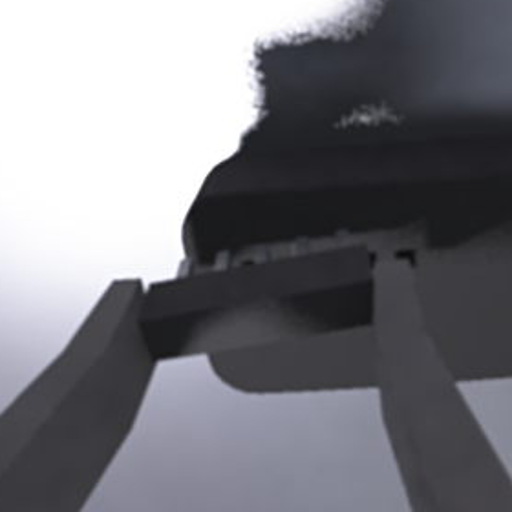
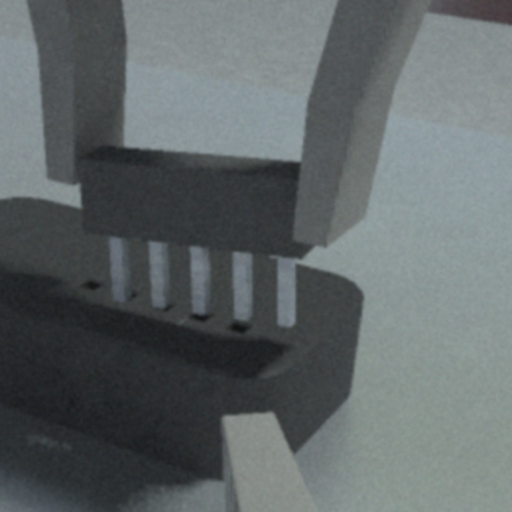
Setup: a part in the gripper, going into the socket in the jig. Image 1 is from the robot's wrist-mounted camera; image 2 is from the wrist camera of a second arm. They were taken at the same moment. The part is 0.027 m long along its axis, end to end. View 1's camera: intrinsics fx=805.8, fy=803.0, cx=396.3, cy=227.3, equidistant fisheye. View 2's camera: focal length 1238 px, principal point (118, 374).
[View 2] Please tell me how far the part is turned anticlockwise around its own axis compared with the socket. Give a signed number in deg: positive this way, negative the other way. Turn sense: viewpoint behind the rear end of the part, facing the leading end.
4
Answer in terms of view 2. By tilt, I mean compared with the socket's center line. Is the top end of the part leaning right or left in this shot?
Left.
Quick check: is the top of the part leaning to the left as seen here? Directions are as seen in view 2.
Yes.
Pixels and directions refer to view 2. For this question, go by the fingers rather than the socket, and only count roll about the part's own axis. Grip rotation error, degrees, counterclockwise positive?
+4°
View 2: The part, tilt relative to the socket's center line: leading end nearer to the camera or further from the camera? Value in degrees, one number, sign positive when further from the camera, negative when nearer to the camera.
-2
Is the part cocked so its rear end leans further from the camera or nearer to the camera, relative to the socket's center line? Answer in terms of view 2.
Further
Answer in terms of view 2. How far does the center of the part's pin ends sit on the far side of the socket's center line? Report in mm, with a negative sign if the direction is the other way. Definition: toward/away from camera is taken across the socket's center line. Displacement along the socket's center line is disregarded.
-11.7
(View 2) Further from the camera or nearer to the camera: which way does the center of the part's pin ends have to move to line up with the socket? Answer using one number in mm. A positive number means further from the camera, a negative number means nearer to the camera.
11.7
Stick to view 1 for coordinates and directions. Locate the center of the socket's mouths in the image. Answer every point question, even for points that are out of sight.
(328, 264)
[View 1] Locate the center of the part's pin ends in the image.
(263, 249)
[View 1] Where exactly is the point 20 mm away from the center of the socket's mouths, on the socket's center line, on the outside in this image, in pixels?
(321, 317)
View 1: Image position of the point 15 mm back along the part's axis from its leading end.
(260, 287)
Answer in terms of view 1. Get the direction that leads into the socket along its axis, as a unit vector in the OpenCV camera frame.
[-0.01, -0.45, 0.89]
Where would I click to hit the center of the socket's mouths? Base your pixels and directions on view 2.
(161, 304)
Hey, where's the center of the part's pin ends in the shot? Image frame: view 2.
(201, 311)
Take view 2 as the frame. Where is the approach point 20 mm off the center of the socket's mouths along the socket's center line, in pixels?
(167, 203)
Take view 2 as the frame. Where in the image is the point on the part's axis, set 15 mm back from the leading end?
(199, 230)
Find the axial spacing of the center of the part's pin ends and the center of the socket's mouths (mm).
4.6
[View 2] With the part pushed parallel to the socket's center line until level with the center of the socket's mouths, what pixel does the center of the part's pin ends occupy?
(200, 334)
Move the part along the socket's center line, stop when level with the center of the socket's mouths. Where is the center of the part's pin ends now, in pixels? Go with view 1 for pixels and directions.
(266, 238)
